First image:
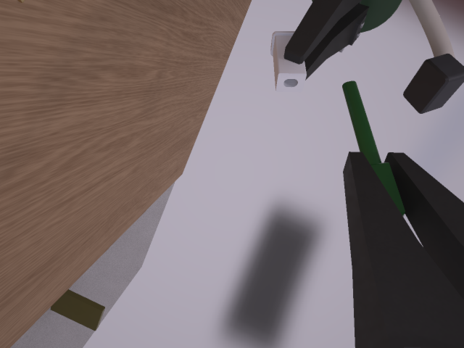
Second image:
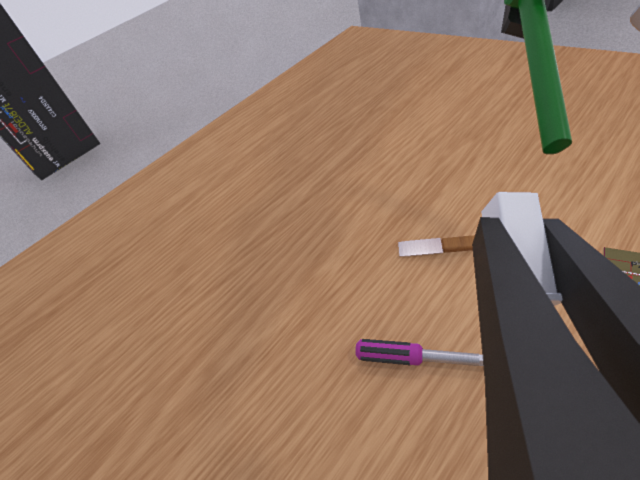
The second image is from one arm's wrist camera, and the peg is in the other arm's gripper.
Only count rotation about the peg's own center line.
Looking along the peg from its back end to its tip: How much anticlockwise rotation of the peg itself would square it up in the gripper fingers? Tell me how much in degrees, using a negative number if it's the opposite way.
-17
